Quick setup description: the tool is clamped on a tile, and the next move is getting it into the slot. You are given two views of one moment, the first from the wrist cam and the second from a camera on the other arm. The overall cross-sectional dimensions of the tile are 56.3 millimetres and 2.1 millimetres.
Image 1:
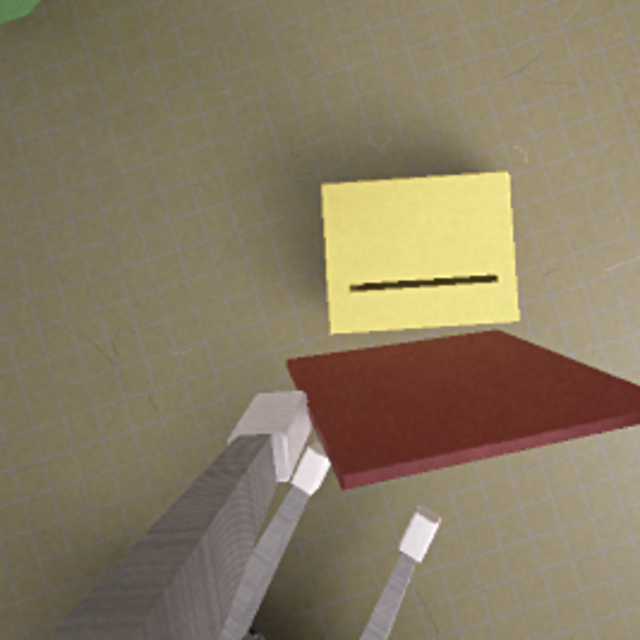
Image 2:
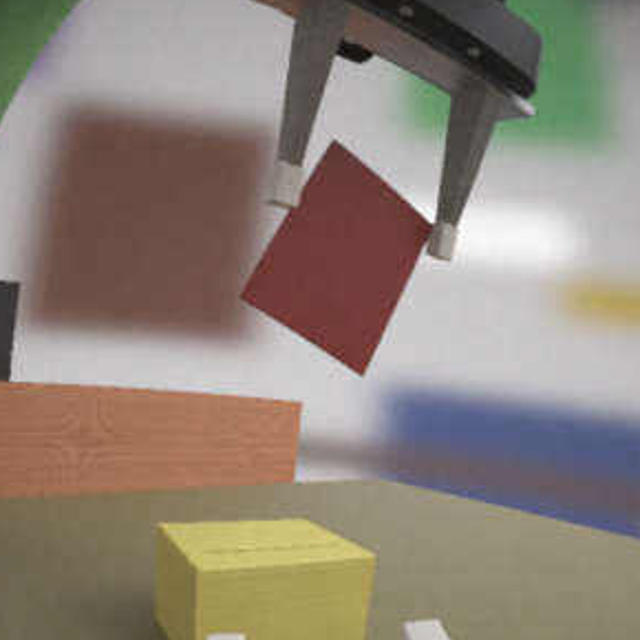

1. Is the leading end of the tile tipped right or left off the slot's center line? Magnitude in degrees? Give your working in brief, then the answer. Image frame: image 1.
Leading end at (398, 347)
50 mm back along its center line: (469, 398)
If it were straight, that would be at (367, 401)
The difference has a component of 100.7 px right
At about 5.47 px/mm, that's 100.7 / 5.47 = 18.4 mm
Its back end leans asin(18.4 / 50) = 22° that way, so its leading end points left
=> 22° left
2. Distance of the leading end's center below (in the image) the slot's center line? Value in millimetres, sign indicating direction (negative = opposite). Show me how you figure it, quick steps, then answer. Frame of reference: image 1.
Leading end at (398, 347), slot at (422, 283)
Gap along the axis ≈ 78.7 mm
Pushed straight in, it lands at (421, 307)
Its miss has a component of 23.9 px down in the image
Scale that way ≈ 2.63 px/mm
Offset = 23.9 / 2.63 = 9.1 mm
=> 9.1
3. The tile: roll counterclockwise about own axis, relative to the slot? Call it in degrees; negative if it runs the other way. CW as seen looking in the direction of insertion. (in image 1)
0
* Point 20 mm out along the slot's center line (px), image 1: (418, 288)
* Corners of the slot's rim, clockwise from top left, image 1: (348, 284), (496, 274), (497, 281), (349, 291)
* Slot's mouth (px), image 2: (275, 547)
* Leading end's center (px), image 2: (305, 338)
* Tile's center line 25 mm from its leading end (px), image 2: (334, 280)
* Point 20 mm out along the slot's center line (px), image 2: (280, 497)
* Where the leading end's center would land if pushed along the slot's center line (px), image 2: (283, 555)
